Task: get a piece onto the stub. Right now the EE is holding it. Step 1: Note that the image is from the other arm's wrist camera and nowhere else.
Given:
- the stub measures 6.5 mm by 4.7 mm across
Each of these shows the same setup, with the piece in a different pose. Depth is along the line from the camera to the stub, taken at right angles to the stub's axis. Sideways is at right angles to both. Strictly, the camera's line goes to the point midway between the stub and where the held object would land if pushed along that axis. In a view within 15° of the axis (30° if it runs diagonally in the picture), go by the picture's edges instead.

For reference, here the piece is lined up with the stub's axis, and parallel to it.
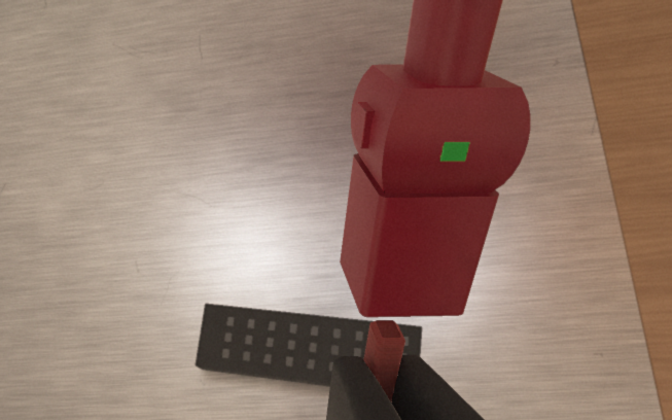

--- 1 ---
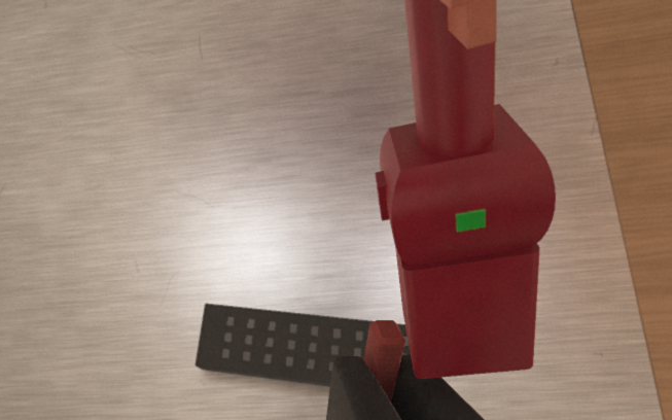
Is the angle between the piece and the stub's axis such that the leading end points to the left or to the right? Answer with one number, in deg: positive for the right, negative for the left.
14
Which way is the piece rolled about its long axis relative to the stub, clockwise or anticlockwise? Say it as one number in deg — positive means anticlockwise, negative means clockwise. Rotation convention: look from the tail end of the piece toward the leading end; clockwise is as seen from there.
-10
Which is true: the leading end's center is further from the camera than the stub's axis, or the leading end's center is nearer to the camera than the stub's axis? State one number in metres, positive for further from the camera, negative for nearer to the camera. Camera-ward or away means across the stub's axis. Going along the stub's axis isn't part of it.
-0.0035

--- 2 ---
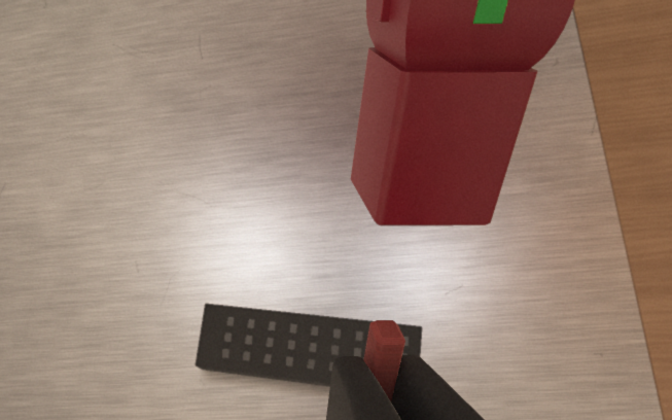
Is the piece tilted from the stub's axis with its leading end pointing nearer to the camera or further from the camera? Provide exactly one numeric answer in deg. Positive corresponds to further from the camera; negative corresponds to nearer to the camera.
0
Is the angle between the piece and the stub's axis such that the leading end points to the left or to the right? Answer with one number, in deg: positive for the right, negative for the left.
-1
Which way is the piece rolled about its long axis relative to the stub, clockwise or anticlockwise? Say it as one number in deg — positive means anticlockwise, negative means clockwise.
0
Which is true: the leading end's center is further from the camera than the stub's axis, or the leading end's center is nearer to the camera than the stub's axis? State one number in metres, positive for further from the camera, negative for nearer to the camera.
0.0000

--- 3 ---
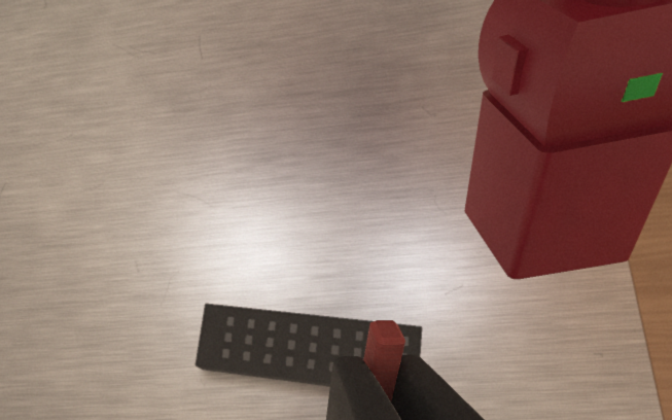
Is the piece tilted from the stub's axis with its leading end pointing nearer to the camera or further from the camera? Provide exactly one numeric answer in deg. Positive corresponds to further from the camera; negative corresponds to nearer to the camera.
13
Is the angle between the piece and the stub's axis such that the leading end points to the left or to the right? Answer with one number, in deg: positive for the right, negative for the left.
4
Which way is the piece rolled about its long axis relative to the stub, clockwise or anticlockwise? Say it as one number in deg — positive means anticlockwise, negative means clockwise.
1

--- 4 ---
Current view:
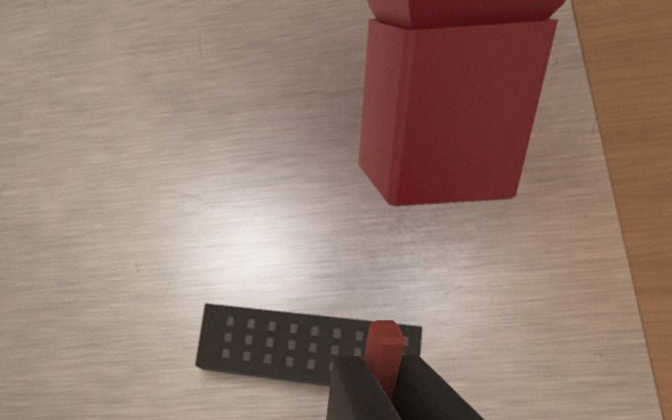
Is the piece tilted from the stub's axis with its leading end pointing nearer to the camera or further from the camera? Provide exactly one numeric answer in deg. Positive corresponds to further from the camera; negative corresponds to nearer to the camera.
-1
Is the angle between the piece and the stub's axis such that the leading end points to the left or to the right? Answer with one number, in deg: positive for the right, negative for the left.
4
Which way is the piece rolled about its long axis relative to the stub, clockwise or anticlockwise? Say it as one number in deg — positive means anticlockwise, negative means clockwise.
0
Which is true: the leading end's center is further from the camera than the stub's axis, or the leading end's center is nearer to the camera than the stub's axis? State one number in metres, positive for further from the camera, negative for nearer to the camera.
-0.0039

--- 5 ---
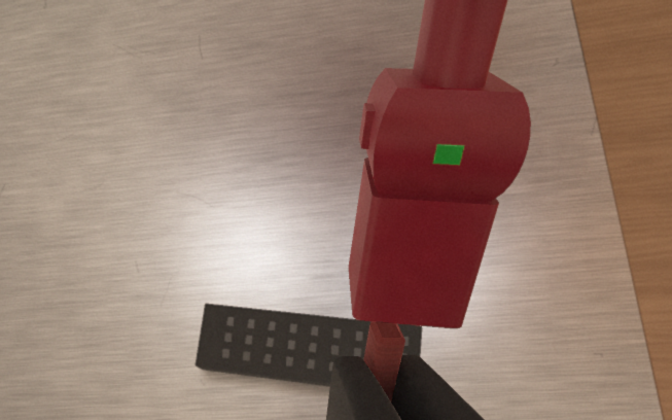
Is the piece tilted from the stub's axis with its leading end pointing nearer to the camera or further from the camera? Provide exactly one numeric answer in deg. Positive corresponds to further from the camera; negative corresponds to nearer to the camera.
-2
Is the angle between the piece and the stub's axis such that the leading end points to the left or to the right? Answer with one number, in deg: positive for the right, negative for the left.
0
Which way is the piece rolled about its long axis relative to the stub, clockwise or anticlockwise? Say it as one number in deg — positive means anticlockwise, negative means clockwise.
-10
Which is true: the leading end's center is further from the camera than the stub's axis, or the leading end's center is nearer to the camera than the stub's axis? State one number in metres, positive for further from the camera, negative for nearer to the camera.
-0.0020

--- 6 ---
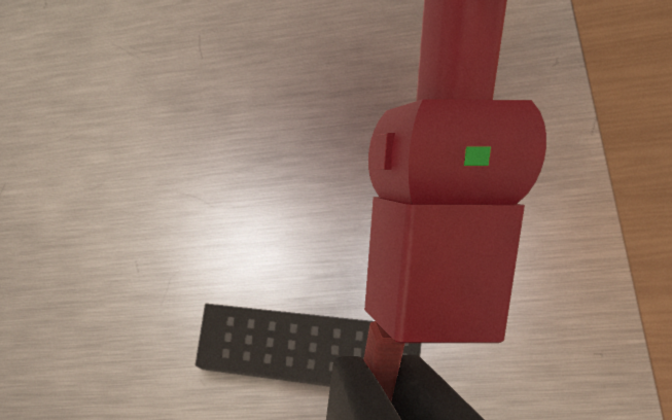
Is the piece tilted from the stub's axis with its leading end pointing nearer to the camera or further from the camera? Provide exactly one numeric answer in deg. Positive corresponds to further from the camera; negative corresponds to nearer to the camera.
-18
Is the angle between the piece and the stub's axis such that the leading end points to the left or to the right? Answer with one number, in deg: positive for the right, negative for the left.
7
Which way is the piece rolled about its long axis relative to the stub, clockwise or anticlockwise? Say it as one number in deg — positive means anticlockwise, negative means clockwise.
0
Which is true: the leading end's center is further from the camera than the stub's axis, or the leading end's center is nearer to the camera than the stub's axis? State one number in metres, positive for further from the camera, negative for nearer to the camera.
-0.0045

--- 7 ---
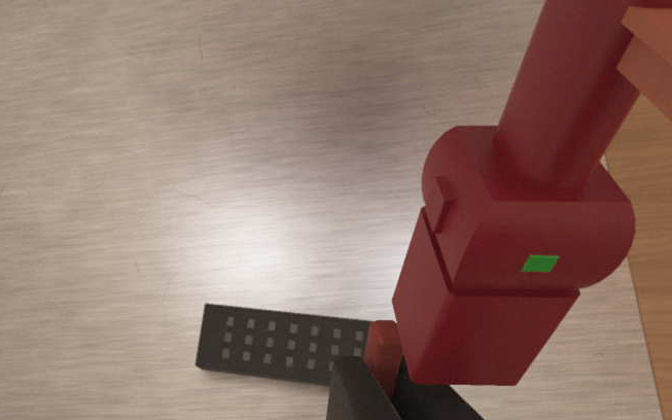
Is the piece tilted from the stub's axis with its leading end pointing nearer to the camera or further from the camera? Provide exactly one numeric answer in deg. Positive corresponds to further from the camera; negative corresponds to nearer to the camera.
13
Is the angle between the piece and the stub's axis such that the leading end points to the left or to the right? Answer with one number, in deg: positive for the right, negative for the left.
-5
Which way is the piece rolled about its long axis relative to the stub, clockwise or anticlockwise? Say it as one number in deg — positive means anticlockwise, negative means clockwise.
-3
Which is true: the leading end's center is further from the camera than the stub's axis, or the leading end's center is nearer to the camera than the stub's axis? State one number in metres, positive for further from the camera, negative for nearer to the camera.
-0.0035
